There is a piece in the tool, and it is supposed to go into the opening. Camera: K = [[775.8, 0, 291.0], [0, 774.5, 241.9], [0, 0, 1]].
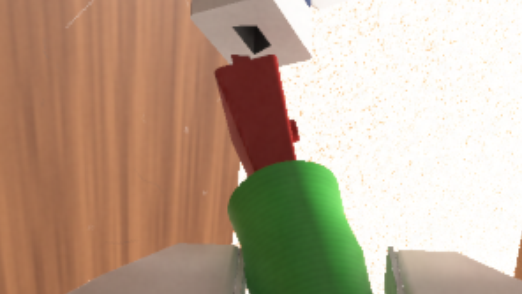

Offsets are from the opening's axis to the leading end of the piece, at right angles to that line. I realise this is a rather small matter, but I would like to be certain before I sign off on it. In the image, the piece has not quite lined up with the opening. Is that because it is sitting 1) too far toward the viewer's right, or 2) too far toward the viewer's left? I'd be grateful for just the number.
2
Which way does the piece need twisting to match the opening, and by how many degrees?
Counterclockwise, 18°
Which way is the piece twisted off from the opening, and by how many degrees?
Clockwise, 18°
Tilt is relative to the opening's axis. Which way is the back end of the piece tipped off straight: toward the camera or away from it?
The back end is tipped toward the camera.
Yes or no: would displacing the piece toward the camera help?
Yes
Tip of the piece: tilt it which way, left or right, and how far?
13° to the right
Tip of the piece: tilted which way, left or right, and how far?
13° to the left
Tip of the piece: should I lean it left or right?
Right.
